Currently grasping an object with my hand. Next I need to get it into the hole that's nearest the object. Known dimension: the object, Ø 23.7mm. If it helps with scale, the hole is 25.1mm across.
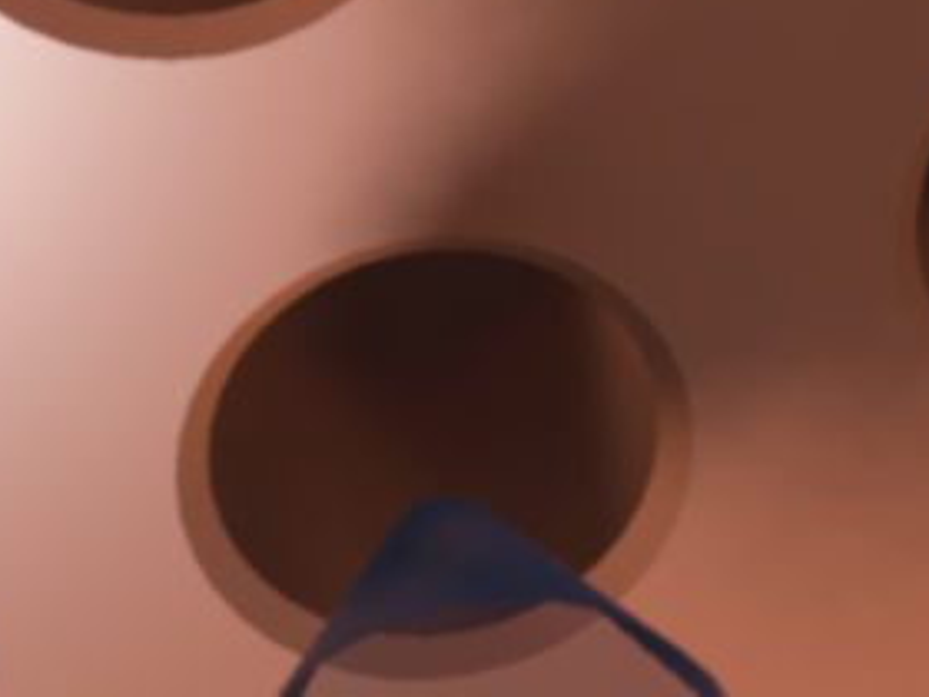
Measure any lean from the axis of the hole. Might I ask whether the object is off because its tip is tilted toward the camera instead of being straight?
No
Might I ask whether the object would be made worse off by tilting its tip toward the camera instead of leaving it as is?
No
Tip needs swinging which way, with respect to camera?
Toward the camera.
